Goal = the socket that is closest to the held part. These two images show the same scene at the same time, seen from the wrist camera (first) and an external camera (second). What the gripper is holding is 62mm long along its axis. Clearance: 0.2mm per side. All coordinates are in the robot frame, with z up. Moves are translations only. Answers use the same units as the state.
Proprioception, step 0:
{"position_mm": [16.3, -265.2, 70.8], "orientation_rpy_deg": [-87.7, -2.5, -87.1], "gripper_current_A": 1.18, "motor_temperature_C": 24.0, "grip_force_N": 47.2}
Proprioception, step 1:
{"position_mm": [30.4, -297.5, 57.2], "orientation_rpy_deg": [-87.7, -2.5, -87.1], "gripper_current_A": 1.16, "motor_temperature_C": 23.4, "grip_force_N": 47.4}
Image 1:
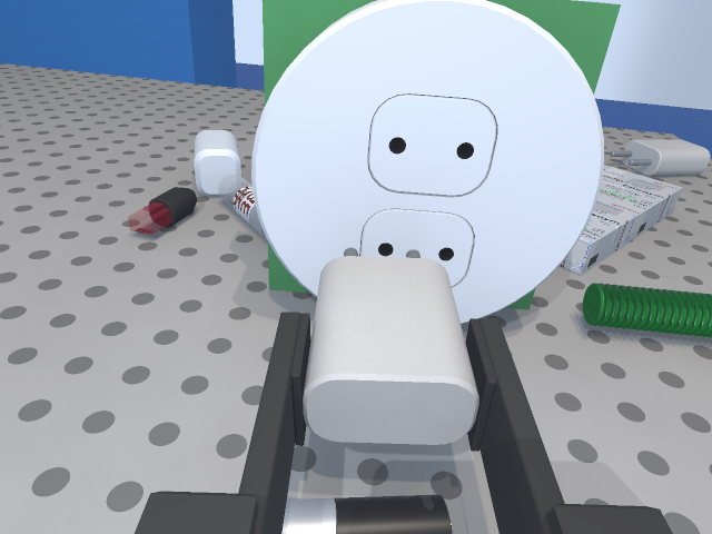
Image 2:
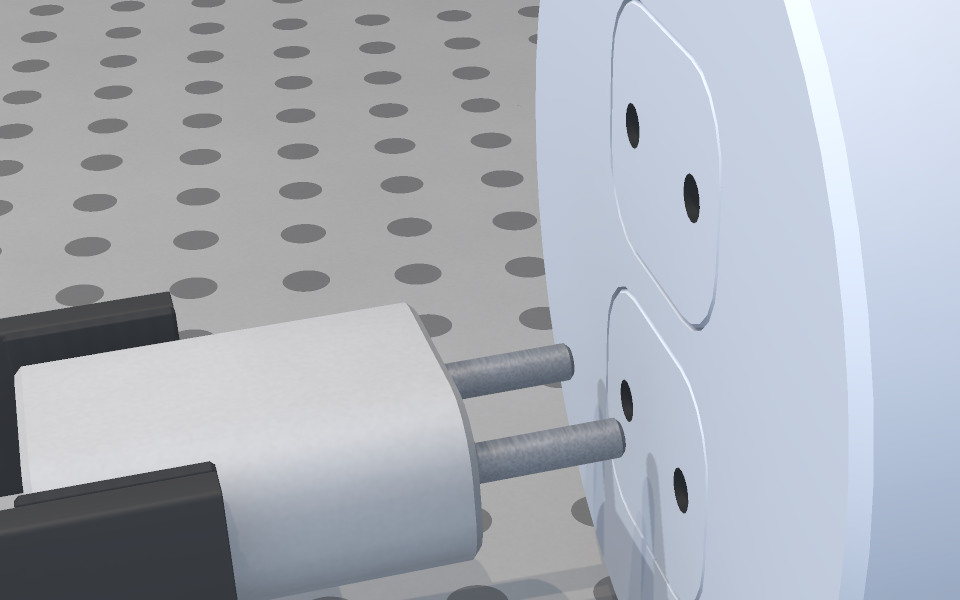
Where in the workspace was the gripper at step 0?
[16.3, -265.2, 70.8]
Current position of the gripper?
[30.4, -297.5, 57.2]
